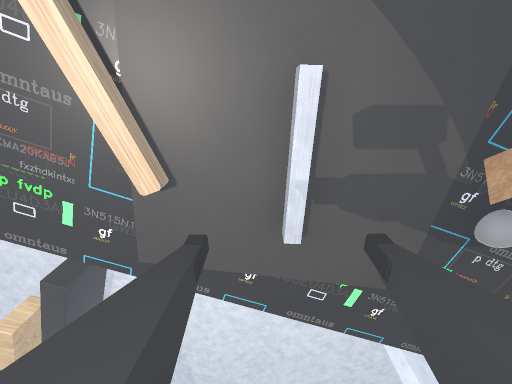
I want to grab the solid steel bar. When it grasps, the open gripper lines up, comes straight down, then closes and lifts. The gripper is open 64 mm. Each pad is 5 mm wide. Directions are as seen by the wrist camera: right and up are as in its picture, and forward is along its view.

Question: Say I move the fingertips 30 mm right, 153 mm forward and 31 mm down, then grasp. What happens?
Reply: It swings in the fingers, since they grip too far from its center of mass.

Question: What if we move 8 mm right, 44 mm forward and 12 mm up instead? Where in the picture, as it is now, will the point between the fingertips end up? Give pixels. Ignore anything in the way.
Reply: [289, 206]

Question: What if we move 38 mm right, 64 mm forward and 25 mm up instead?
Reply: [327, 185]

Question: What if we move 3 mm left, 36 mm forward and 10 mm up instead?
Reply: [272, 210]

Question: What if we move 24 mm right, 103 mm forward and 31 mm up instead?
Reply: [297, 180]
